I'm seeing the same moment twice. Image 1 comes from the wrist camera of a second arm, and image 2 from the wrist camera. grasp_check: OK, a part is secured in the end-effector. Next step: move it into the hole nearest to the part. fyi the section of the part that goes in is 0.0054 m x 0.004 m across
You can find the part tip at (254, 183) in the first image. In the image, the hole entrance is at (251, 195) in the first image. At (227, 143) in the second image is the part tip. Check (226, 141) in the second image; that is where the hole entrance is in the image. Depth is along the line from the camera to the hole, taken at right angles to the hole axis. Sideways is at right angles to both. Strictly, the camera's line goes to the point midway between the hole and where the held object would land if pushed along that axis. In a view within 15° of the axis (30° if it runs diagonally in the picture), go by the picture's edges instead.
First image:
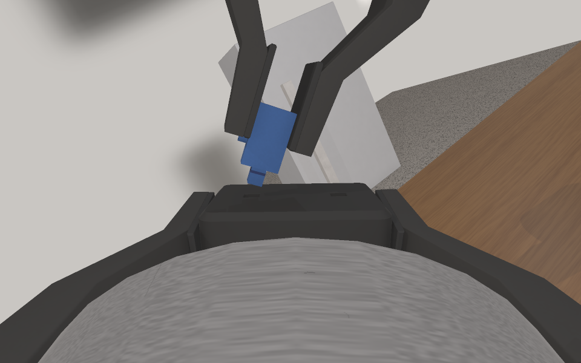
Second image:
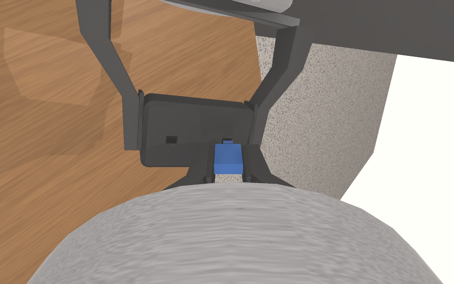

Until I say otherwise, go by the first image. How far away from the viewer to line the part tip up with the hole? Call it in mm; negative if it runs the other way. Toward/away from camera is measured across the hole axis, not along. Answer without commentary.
1.5
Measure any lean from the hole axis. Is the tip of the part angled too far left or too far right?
Too far left
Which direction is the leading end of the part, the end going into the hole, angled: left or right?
left
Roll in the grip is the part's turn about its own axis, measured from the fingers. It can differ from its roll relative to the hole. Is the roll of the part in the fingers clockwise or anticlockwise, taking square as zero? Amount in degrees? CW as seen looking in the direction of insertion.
Can't tell exactly from this view: somewhere between 6° clockwise and 23° anticlockwise. A closer look or another angle would help.
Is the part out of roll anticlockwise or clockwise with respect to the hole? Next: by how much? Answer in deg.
Hard to tell from this view: probably between 11° clockwise and 18° anticlockwise. I'd look again from closer, or from another side.
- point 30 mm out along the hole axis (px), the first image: (247, 113)
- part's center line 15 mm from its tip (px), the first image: (266, 144)
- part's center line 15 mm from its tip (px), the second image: (228, 155)
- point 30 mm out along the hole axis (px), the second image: (246, 168)
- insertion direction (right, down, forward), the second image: [-0.33, -0.43, 0.84]
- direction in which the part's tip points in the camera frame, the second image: [-0.01, -0.42, 0.91]
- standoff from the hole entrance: 4.9 mm
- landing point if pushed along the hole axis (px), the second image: (225, 139)
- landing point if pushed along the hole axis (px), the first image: (254, 196)
